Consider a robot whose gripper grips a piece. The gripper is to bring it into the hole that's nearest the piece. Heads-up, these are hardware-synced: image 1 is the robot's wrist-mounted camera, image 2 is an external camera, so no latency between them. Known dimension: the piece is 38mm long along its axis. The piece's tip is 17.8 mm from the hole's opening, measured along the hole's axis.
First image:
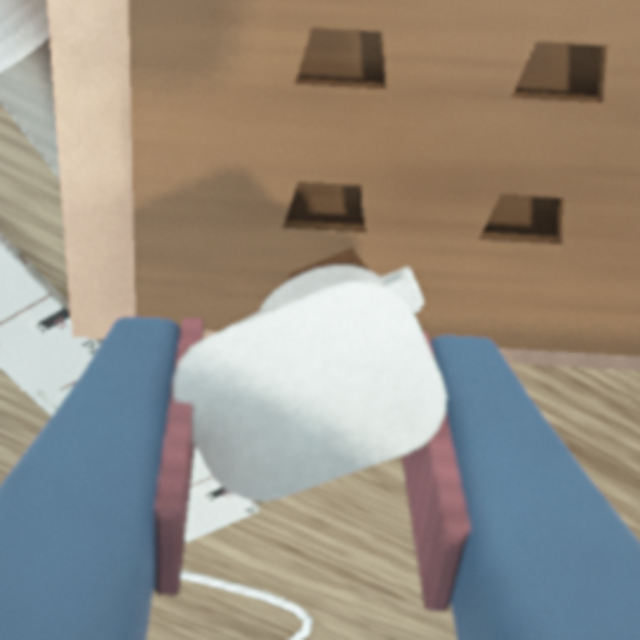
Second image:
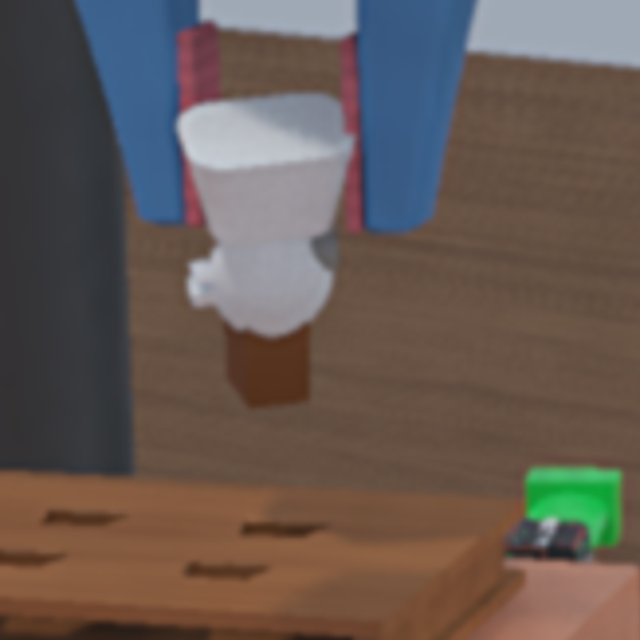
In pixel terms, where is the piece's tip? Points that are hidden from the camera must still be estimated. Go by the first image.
[333, 285]
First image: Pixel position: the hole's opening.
[326, 208]
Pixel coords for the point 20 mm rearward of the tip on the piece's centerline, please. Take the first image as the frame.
[322, 332]
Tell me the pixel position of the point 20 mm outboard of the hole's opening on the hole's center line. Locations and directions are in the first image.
[333, 296]
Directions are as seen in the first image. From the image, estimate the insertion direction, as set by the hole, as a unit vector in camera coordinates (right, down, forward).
[0.03, -0.57, 0.82]
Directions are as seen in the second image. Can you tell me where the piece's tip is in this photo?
[273, 391]
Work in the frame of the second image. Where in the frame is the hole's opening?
[279, 529]
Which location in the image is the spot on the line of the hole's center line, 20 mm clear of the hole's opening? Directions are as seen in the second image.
[274, 373]
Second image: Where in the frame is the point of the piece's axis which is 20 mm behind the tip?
[270, 257]
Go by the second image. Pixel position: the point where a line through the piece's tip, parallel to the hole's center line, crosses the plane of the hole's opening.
[278, 529]
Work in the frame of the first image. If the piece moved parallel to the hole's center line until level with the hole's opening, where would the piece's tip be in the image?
[327, 207]
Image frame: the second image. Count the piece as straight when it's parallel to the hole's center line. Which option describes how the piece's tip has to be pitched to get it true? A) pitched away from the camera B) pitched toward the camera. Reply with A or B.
B
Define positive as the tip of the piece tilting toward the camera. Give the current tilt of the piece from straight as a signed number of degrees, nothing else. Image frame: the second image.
-23.2
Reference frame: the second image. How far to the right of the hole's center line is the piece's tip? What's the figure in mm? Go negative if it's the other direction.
0
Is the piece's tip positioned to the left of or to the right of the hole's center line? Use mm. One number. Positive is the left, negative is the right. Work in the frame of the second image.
0
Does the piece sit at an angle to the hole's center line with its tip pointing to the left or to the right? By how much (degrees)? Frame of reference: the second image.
Left, 0.2 degrees
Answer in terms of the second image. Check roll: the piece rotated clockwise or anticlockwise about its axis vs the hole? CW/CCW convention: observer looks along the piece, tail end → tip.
Anticlockwise
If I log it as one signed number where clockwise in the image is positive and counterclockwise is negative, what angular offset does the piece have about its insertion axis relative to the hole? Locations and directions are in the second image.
-29.6°
